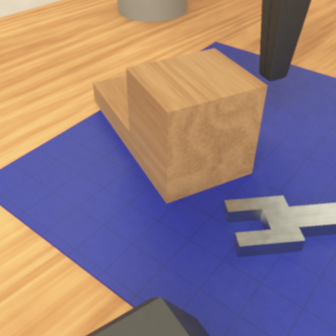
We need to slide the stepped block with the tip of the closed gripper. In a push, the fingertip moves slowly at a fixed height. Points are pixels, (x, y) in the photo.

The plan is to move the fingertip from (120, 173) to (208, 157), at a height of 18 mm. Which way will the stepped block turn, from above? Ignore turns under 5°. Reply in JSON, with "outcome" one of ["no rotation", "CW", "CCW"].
{"outcome": "CCW"}
